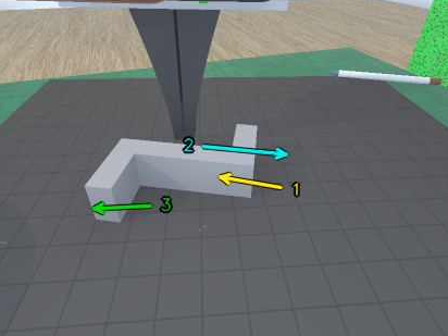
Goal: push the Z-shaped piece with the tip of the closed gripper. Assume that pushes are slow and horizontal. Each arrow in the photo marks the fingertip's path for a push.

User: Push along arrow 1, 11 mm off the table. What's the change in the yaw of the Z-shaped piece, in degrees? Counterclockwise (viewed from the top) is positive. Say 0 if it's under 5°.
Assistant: 0
